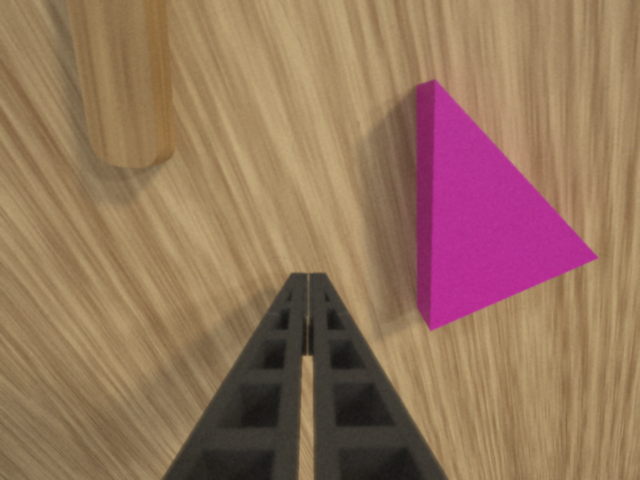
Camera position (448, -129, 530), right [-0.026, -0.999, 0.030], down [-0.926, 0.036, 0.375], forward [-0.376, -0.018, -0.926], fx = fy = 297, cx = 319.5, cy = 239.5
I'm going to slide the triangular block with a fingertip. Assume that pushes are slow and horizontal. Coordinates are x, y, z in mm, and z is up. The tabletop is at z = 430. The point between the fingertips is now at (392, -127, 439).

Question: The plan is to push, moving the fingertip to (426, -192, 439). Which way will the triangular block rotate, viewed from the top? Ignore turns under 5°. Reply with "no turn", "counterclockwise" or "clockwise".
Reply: clockwise

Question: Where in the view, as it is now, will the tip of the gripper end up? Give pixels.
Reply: (512, 187)

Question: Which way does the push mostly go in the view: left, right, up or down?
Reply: right

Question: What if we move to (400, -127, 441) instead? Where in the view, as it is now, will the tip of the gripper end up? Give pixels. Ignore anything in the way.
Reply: (307, 273)

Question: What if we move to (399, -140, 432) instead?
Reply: (343, 261)
